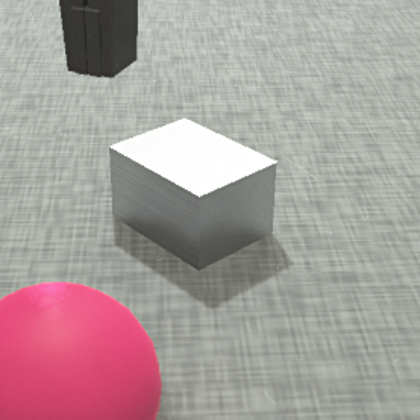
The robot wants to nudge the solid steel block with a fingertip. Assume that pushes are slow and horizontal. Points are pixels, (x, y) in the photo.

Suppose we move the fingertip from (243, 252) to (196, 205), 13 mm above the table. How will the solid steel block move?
It slides along with almost no turn.
